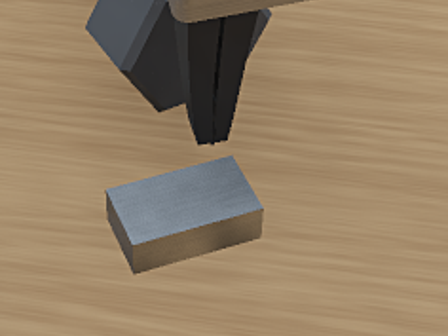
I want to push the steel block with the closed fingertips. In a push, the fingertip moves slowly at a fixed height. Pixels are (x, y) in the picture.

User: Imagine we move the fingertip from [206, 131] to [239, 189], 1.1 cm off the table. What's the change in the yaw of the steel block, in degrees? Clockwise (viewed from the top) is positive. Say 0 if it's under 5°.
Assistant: 33
